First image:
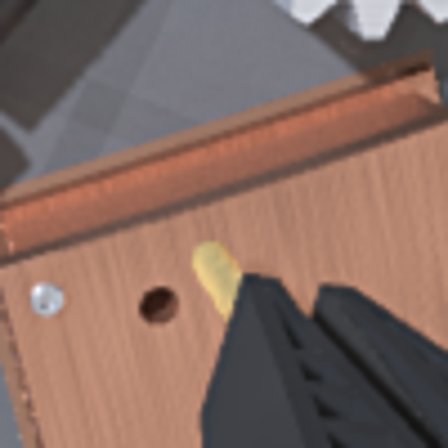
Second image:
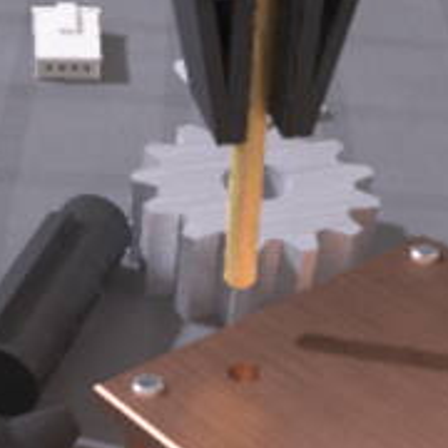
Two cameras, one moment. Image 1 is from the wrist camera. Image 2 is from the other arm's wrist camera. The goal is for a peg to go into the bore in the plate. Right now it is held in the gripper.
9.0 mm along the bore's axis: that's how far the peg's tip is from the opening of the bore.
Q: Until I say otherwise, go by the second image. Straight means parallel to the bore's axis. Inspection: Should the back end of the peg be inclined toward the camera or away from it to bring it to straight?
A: The back end should be inclined 3° away from the camera.

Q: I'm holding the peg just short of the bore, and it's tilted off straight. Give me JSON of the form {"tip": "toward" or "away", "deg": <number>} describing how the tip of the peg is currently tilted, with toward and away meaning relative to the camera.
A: {"tip": "away", "deg": 3}

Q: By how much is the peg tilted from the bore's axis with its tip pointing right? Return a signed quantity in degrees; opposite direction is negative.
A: -1

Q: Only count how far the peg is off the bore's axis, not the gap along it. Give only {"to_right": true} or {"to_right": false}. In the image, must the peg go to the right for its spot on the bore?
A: {"to_right": true}

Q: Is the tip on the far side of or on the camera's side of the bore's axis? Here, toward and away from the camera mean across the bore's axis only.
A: far side
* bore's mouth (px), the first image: x=159, y=306
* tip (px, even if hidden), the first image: x=208, y=256
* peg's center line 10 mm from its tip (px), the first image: x=231, y=291
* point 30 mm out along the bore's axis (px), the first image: x=224, y=411
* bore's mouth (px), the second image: x=245, y=372
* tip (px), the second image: x=239, y=282
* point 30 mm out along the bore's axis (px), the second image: x=254, y=185
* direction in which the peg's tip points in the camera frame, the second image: [0.01, 0.72, 0.69]
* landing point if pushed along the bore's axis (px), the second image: x=237, y=332
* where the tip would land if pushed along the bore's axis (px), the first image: x=189, y=231
